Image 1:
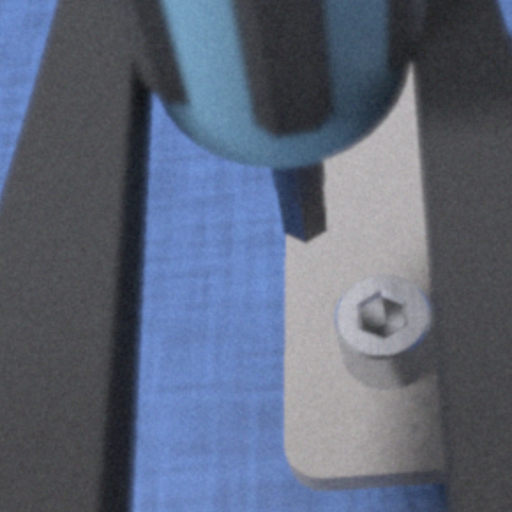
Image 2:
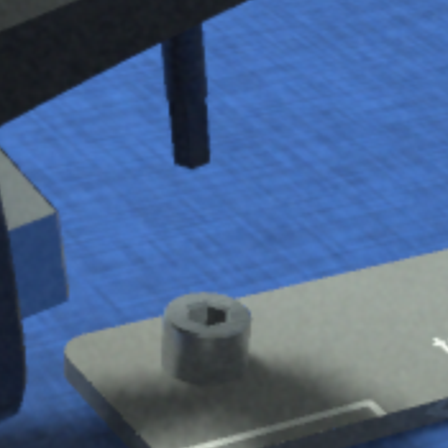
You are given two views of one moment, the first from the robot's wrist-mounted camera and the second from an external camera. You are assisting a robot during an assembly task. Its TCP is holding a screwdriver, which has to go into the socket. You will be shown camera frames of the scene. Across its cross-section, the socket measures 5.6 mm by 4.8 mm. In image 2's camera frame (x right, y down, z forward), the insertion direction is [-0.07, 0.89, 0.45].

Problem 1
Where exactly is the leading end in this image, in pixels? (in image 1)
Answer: [305, 221]
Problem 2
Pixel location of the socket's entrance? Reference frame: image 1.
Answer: [382, 314]
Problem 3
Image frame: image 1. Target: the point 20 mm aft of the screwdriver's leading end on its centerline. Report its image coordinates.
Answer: [292, 130]
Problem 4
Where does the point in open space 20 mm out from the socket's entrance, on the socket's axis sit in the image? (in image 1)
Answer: [364, 212]
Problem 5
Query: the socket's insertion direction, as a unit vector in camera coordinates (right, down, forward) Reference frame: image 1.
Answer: [0.13, 0.71, 0.69]
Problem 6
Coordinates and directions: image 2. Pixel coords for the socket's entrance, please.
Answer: [207, 312]
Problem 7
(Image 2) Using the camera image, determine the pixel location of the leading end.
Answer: [192, 159]
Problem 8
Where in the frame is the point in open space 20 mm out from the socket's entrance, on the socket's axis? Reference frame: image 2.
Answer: [217, 174]
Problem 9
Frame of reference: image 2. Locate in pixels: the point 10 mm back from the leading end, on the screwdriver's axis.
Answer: [186, 94]
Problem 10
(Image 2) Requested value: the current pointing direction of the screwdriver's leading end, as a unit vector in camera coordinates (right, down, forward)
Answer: [0.05, 0.81, 0.58]
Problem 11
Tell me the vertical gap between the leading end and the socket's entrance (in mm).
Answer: 19.1
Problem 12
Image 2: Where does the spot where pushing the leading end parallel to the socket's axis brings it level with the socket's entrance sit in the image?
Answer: [184, 290]
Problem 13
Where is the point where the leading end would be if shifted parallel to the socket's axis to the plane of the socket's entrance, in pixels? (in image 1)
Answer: [327, 318]
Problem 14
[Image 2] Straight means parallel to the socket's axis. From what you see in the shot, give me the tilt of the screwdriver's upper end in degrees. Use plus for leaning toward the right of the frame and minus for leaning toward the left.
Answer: -7°
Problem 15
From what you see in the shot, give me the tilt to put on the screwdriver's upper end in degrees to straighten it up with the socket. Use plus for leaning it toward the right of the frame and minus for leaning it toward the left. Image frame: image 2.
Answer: 7°
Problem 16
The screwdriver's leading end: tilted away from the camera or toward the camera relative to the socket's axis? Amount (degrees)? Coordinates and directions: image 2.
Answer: 9° away
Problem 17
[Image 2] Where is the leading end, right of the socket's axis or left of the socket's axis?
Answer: Left
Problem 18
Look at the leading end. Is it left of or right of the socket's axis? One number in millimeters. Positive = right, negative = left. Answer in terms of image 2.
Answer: -3.2
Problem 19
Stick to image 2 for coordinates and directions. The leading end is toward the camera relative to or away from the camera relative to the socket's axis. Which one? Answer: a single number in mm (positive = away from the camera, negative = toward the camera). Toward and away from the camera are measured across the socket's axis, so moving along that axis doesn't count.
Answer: 5.5
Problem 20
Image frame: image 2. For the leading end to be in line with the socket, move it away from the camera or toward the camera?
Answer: Toward
